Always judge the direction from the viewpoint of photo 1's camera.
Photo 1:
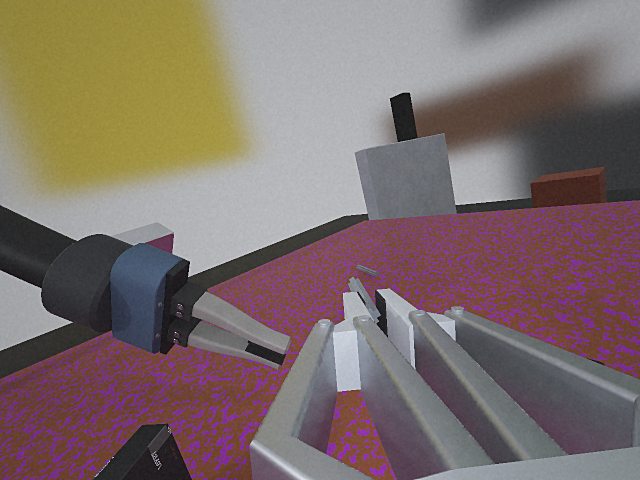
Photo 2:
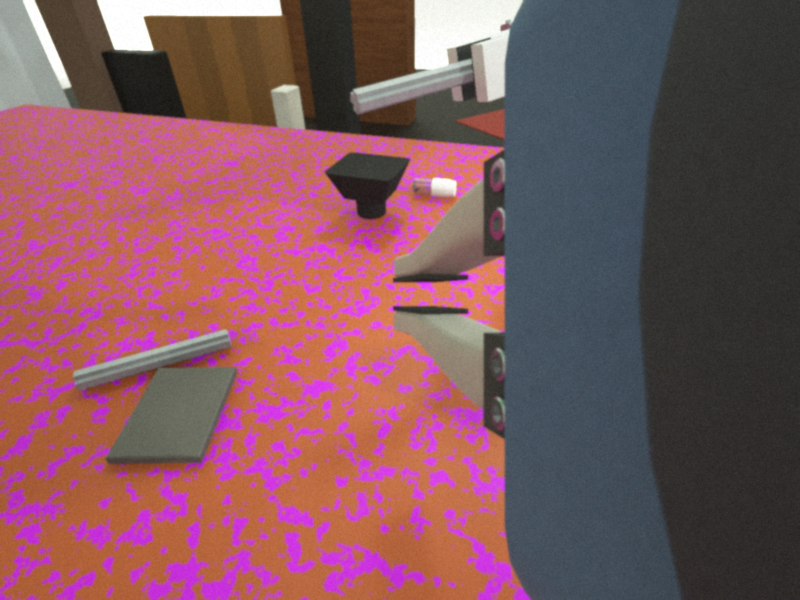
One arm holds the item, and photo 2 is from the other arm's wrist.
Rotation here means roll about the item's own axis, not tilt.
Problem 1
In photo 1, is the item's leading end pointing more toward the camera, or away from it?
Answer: away
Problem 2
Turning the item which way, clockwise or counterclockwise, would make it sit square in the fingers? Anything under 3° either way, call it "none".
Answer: clockwise
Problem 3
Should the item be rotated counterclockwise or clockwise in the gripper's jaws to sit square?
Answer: clockwise
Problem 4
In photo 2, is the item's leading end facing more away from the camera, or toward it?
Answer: toward
